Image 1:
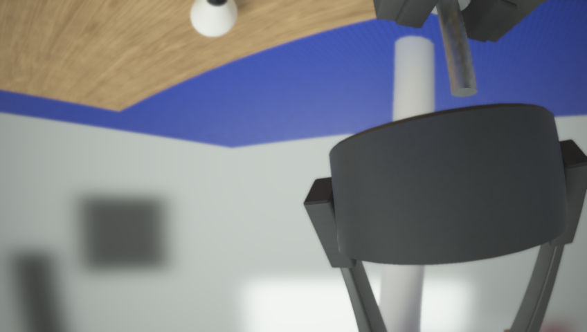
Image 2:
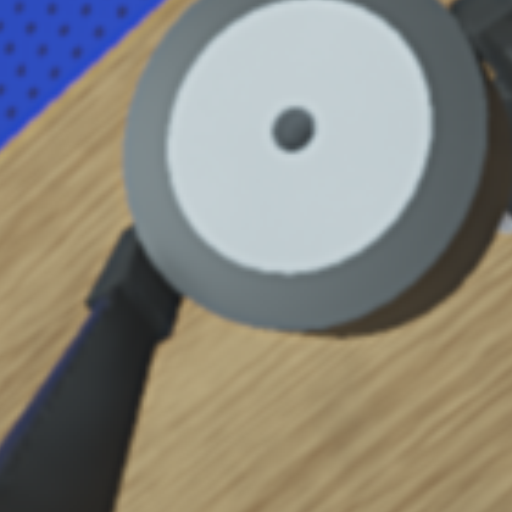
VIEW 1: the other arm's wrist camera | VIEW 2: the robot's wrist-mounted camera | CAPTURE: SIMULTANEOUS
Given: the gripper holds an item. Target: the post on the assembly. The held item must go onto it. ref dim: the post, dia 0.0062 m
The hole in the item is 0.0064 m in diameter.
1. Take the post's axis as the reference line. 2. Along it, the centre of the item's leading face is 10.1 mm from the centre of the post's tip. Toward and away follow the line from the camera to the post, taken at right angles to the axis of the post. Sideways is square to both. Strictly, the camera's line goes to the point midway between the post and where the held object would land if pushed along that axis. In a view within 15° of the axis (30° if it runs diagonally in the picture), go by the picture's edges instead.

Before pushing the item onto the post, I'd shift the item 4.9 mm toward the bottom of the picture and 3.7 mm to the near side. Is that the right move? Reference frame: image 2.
No. That move goes the wrong way. Tilt the item's rear end 5.0 degrees toward the bottom of the picture and 4.3 degrees to the far side, pivoting on its leading end. Move the item 4.9 mm toward the top of the picture and 3.7 mm to the near side. Then slide it straight on.
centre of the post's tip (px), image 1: [464, 92]
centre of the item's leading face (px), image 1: [442, 138]
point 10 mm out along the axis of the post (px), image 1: [468, 136]
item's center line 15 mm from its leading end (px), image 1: [451, 207]
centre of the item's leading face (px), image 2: [344, 163]
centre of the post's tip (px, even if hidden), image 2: [403, 152]
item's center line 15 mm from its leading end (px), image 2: [309, 139]
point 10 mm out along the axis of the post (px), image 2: [378, 140]
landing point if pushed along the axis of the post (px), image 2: [371, 173]
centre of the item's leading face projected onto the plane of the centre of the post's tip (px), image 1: [438, 93]
